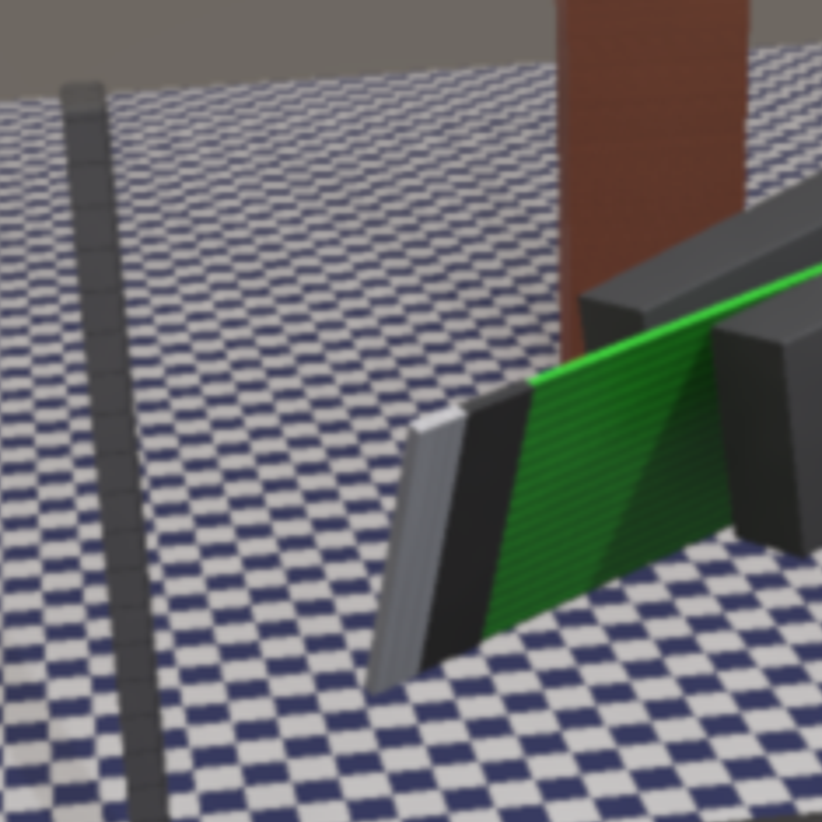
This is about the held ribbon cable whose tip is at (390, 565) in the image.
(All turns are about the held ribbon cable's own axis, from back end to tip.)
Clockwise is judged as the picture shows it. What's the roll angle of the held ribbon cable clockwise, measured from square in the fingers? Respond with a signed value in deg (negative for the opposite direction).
+22

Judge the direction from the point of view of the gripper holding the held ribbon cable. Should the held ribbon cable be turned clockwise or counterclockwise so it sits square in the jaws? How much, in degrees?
clockwise, 22 degrees

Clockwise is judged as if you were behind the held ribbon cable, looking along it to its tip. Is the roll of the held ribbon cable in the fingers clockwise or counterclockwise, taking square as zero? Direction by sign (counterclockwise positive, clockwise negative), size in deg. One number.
+22

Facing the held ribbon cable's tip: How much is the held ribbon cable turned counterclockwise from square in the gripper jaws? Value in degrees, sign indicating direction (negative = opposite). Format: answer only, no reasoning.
-22
